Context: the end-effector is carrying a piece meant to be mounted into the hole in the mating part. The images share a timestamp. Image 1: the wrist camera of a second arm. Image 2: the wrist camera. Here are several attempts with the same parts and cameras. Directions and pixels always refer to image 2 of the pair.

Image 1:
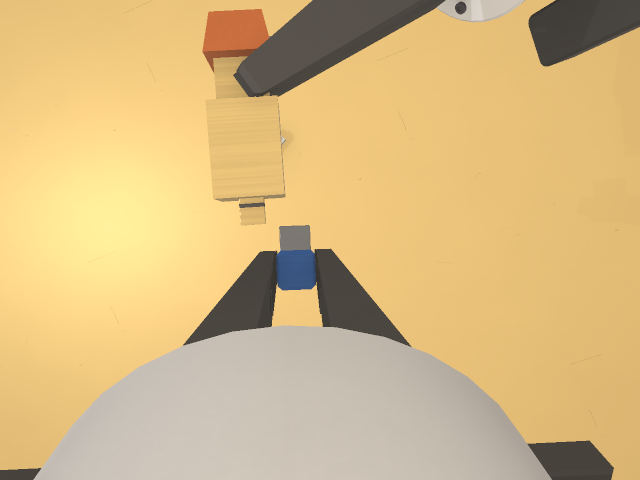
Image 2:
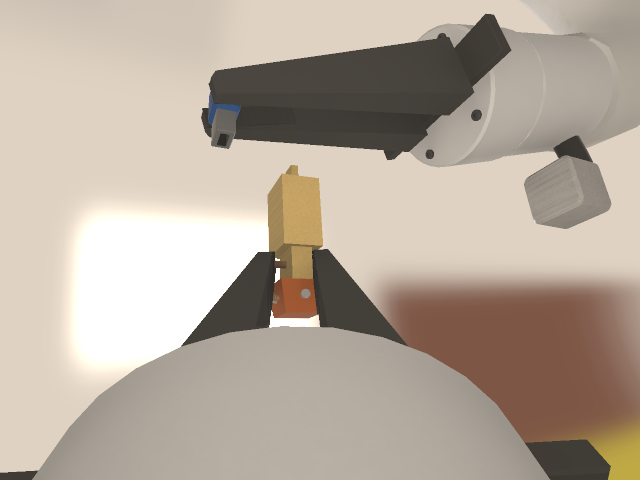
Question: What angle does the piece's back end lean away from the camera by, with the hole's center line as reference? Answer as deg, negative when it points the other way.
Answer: 2
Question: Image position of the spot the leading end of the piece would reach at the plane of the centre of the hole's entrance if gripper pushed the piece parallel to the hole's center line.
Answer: [291, 168]

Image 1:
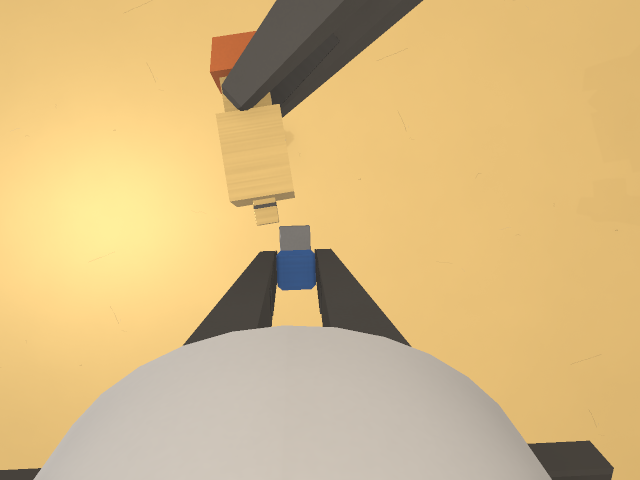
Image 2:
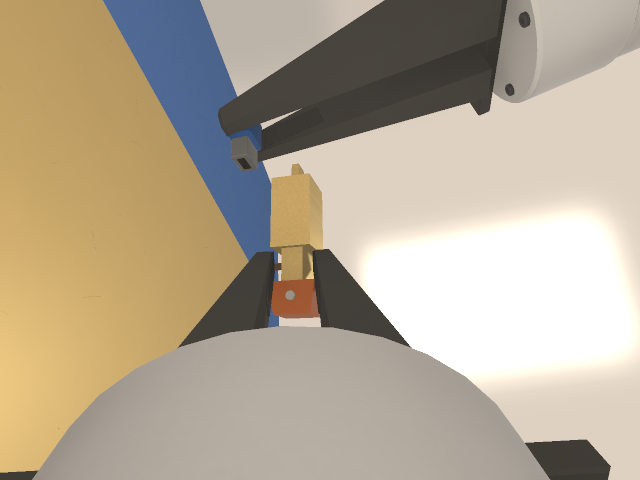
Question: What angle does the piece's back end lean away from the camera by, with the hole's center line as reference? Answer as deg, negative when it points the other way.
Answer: 8
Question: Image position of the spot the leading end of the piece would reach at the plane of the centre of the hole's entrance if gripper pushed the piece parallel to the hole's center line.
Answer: [297, 166]

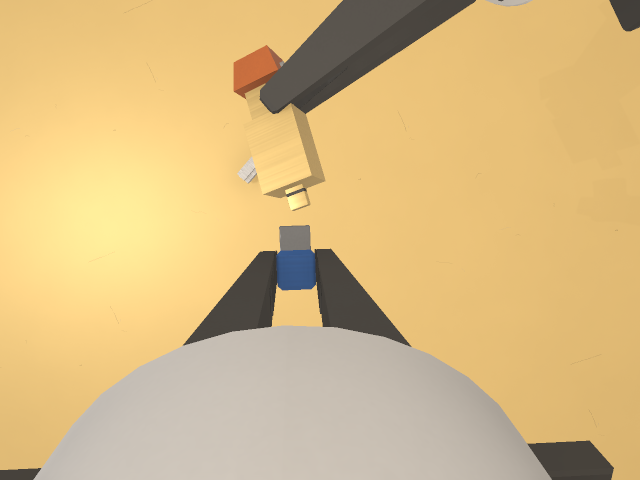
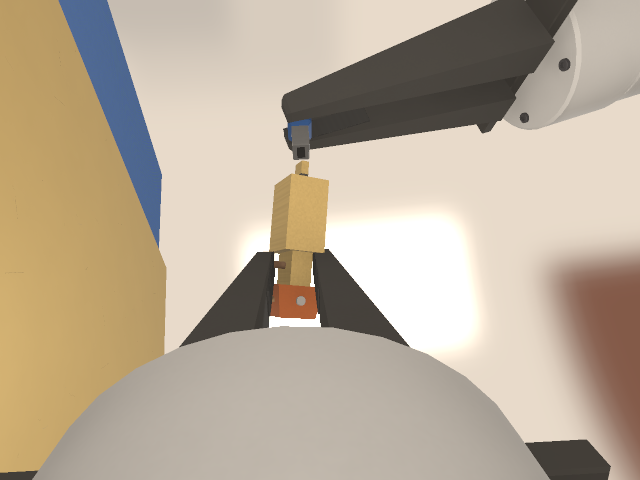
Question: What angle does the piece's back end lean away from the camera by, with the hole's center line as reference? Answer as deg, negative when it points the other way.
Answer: 14
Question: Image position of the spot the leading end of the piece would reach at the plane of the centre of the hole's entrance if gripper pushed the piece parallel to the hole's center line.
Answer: [301, 149]
